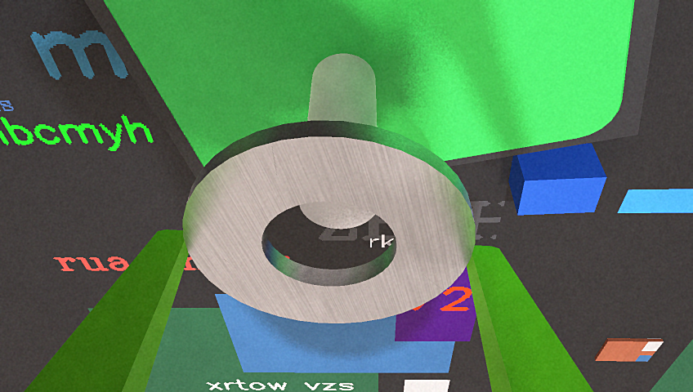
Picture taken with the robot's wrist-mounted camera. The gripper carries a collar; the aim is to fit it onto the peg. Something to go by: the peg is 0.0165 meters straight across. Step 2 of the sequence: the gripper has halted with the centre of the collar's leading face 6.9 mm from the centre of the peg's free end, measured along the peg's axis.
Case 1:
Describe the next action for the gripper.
It's lined up and straight, so slide it straight on.
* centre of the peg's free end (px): (338, 202)
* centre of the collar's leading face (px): (330, 230)
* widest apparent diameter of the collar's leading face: 284 px
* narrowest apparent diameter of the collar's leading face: 186 px
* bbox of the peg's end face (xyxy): [298, 173, 379, 228]
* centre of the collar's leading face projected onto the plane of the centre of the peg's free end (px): (331, 204)
